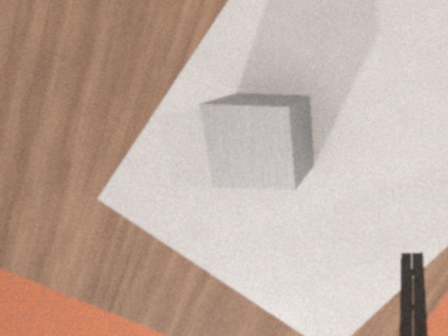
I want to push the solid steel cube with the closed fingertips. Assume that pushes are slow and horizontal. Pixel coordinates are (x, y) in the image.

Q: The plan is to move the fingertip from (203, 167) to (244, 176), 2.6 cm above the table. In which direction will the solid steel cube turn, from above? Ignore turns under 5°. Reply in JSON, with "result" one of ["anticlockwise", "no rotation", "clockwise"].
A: {"result": "anticlockwise"}
